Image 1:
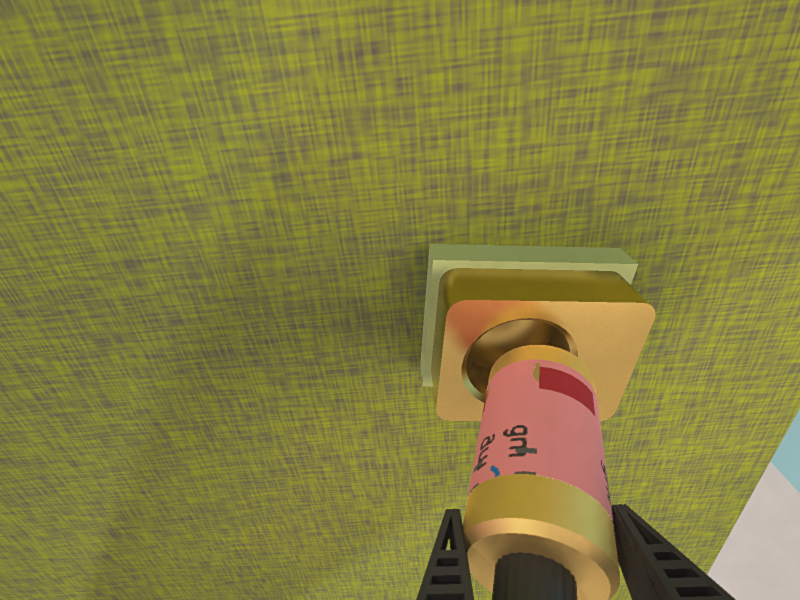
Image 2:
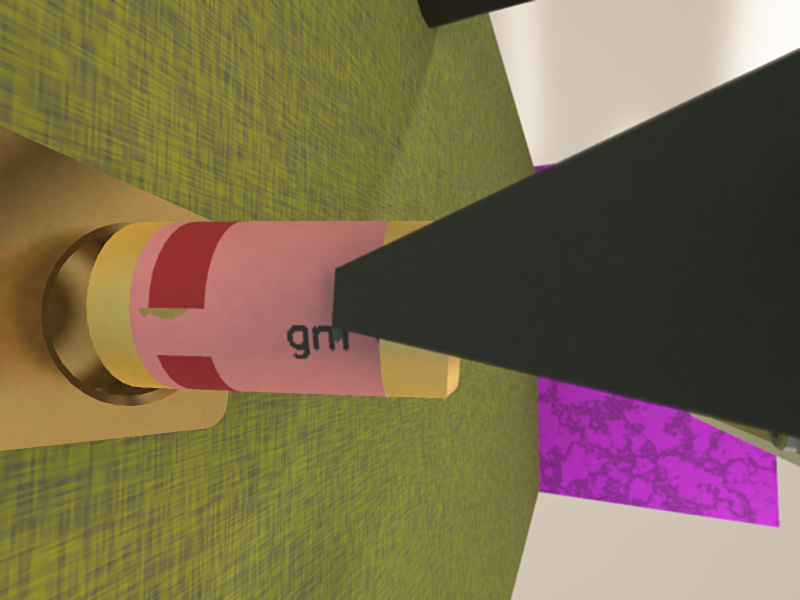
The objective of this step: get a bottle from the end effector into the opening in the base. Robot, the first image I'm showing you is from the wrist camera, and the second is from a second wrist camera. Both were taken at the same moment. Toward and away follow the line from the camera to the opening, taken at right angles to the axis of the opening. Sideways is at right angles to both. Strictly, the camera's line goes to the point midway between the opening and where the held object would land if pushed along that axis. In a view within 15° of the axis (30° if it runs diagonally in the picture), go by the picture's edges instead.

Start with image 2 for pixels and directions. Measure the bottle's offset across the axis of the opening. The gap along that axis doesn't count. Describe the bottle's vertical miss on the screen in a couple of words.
Too far up
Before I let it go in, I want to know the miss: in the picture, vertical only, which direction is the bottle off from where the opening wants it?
Up
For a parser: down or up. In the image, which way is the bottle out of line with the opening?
up
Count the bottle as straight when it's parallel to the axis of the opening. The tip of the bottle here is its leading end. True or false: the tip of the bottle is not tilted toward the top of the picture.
False
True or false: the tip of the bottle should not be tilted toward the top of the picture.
True
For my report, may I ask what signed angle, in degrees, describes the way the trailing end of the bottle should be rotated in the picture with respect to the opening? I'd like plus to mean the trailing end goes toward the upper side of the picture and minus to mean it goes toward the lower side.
+2°
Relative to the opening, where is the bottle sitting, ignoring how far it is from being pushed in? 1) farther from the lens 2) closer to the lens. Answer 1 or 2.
2
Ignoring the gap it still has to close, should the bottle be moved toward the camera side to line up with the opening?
No
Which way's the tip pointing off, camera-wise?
Toward the camera.
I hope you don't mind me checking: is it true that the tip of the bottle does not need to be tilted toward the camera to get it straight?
Yes
